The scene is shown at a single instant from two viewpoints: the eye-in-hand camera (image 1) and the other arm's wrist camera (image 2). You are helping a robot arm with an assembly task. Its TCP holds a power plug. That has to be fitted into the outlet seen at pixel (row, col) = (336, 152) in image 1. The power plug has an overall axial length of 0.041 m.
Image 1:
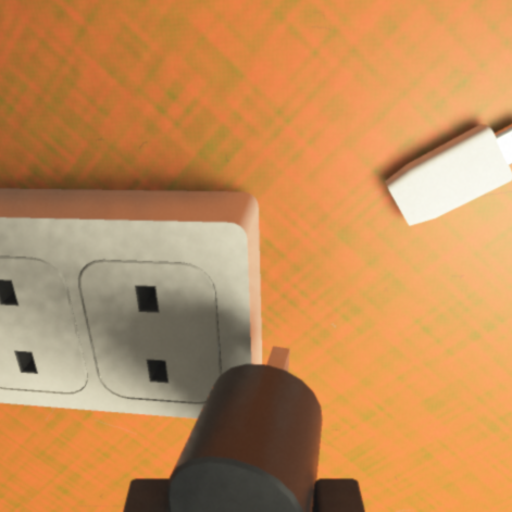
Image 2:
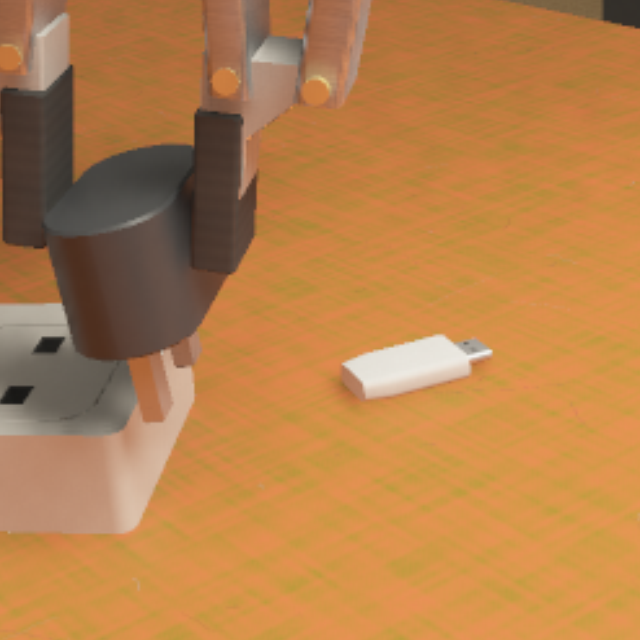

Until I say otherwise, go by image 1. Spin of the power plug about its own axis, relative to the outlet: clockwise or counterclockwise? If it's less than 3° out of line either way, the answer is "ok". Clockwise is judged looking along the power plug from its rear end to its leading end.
ok
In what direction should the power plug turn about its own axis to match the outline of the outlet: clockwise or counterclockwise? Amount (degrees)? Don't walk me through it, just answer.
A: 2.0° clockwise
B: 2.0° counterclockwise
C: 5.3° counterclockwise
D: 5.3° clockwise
B
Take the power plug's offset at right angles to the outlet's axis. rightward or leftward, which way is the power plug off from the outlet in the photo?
rightward
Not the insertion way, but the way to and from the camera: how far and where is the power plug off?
2.6 mm too far from the camera
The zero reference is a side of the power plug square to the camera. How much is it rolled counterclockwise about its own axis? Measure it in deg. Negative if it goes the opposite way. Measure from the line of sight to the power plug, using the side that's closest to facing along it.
10.5
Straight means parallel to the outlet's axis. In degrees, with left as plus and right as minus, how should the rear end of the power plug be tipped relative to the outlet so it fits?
-6.6°
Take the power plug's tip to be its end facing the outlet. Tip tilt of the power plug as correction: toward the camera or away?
As correction, the tip should be tilted 1.9° away from the camera.
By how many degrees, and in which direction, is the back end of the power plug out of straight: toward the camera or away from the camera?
1.9°, away from the camera
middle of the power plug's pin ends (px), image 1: [279, 392]
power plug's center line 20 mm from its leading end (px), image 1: [261, 456]
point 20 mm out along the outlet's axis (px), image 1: [123, 392]
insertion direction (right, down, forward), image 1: [0.14, -0.43, 0.89]
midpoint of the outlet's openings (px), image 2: [32, 369]
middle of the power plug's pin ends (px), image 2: [174, 387]
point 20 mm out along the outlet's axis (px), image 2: [18, 277]
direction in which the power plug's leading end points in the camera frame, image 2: [0.21, 0.91, 0.35]
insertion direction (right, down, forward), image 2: [0.09, 0.92, 0.38]
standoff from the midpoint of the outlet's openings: 2.8 mm
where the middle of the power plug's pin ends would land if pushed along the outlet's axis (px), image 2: [176, 400]
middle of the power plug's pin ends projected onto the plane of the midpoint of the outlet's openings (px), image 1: [280, 384]
